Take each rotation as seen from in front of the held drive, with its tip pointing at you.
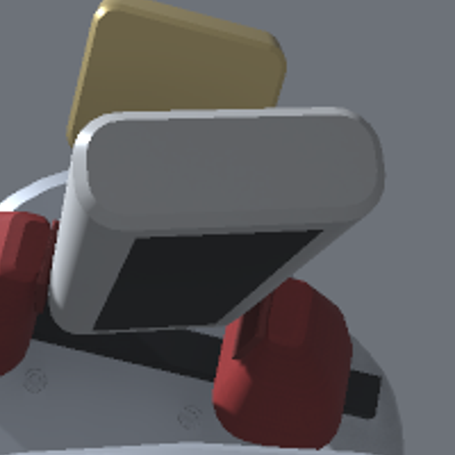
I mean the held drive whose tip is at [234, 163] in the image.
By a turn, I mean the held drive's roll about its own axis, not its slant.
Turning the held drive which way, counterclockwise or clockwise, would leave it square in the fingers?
clockwise
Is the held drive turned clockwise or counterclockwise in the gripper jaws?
counterclockwise
